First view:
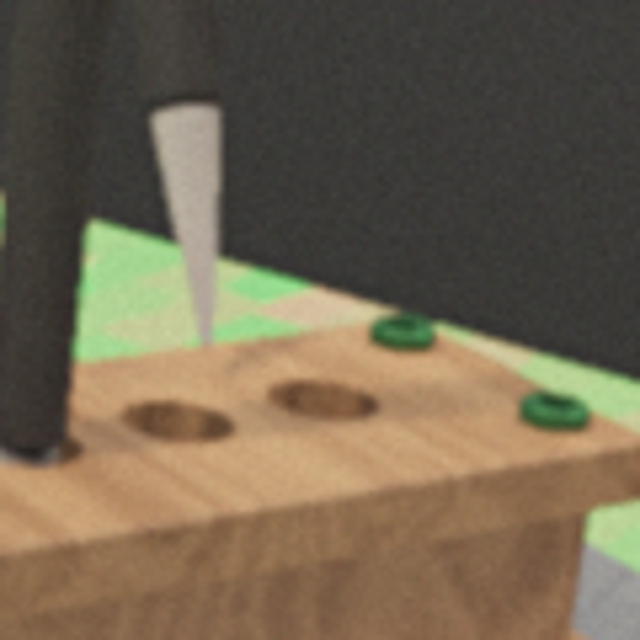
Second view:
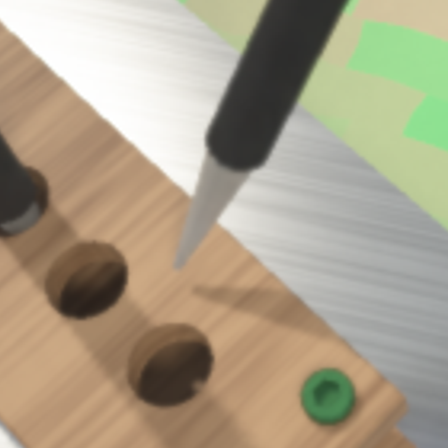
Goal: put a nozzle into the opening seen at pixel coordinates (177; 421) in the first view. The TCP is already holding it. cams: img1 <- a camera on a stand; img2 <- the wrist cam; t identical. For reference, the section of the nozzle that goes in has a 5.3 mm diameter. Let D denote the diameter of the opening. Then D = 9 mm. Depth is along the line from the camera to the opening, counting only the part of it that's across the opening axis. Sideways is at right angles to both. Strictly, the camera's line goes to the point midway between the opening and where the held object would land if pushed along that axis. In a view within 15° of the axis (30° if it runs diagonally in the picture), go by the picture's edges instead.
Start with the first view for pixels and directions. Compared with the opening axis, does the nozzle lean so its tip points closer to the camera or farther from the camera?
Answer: Closer
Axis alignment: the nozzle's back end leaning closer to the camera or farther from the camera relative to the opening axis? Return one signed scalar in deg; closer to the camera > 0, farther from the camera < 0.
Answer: -29
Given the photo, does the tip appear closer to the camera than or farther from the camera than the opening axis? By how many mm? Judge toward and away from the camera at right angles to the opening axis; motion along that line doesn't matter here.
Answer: Farther, 10.3 mm
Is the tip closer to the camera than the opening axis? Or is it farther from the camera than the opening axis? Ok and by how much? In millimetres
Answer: Farther, 10.3 mm
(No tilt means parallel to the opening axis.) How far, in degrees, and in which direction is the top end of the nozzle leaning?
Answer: 12° to the left
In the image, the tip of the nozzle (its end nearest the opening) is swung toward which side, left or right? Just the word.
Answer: right
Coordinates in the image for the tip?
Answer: (207, 344)
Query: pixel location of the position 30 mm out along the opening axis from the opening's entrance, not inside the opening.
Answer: (220, 37)
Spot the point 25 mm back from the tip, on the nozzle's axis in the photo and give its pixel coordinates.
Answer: (178, 39)
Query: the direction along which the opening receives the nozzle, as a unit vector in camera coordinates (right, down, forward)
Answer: [-0.07, 0.95, 0.31]
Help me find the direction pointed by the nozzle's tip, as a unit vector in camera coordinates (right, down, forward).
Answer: [0.07, 0.97, -0.21]
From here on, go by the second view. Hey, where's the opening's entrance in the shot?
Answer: (86, 279)
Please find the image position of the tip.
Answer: (177, 266)
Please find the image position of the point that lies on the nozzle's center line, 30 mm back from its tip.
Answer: (272, 72)
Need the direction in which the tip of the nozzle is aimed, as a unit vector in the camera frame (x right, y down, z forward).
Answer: [-0.42, 0.71, 0.57]
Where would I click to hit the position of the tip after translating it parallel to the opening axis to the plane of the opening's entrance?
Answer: (183, 277)
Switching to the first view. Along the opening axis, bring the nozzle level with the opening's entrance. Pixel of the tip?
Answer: (203, 378)
